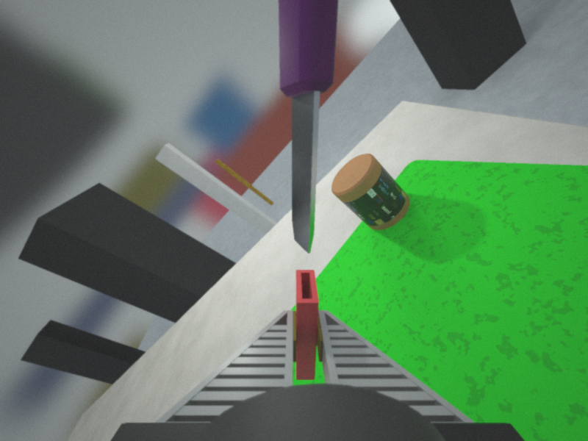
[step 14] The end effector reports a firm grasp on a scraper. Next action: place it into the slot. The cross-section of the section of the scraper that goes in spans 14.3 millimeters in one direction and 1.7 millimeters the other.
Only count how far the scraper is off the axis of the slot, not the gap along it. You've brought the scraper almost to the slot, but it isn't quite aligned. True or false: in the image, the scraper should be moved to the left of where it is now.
False
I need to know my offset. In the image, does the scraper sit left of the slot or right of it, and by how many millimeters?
Left of it, 2.0 mm
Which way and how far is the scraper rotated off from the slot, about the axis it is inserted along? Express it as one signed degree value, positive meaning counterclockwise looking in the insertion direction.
+24.7°
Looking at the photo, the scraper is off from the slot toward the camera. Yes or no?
Yes
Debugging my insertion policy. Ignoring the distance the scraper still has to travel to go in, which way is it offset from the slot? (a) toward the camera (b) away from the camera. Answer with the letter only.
a
